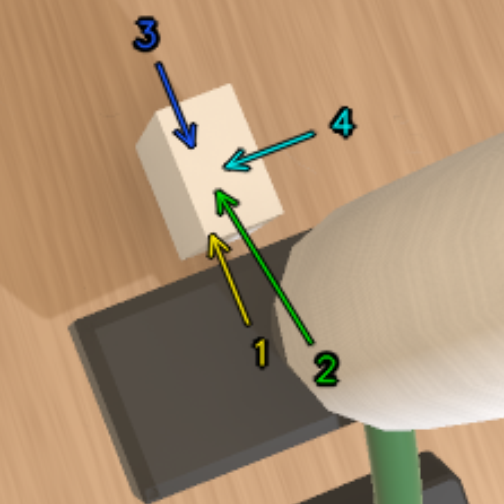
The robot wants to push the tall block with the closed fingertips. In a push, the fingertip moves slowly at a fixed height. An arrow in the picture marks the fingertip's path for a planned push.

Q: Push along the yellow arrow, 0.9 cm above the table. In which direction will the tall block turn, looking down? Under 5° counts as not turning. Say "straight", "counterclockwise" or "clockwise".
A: straight

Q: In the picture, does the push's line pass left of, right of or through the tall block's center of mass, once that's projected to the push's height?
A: Through it

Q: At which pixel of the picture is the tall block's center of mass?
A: (204, 177)

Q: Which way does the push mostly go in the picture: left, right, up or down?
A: up

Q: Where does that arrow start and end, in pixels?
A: From (248, 323) to (212, 236)
